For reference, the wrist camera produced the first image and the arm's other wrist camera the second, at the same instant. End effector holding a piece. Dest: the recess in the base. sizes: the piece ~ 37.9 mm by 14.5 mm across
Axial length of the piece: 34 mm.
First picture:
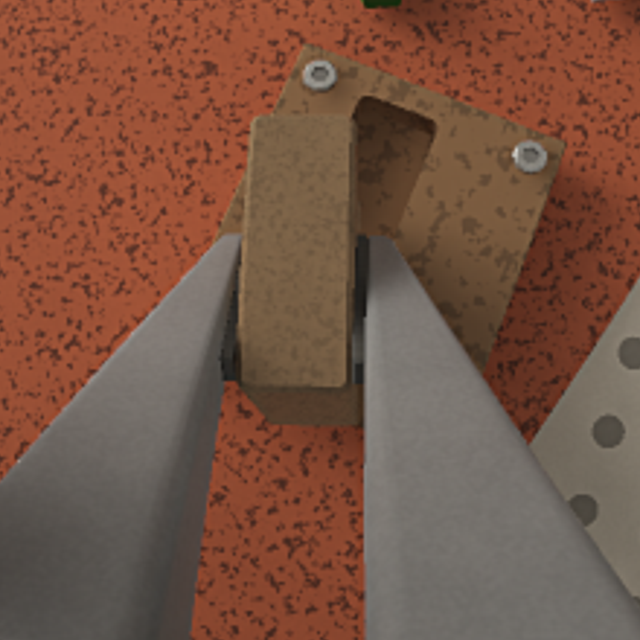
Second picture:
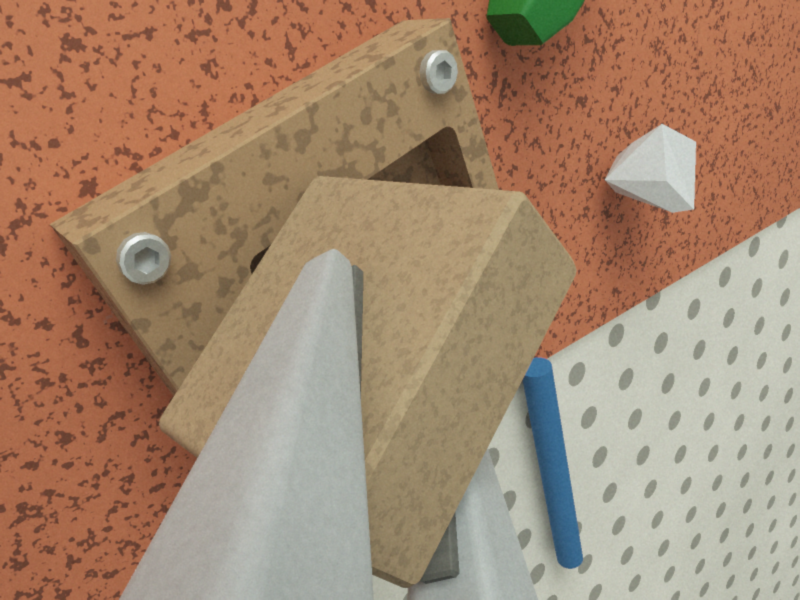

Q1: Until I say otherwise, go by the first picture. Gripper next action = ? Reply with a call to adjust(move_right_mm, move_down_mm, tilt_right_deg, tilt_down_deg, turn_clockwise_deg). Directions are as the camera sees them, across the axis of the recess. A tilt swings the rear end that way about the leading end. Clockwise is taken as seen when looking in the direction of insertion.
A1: adjust(7.1, -19.1, 0, 7, 22)

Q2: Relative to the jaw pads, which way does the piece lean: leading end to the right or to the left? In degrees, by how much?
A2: 0°
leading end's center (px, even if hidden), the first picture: x=313, y=311
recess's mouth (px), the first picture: x=359, y=204
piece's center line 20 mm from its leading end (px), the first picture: x=304, y=276
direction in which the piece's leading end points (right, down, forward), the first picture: [-0.10, 0.39, 0.92]
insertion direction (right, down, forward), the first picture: [-0.09, 0.27, 0.96]
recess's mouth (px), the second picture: x=375, y=231
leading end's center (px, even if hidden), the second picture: x=276, y=320
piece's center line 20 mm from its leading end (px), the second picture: x=374, y=356
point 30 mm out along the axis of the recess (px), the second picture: x=526, y=283
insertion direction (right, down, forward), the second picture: [-0.60, -0.28, 0.75]
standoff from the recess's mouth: 3.8 mm
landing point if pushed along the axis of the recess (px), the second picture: x=263, y=312
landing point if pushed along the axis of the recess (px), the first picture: x=314, y=314

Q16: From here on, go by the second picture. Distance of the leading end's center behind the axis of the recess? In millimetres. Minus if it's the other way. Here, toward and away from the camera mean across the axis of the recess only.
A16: -11.4

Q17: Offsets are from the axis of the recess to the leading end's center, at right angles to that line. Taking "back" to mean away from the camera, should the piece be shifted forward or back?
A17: back
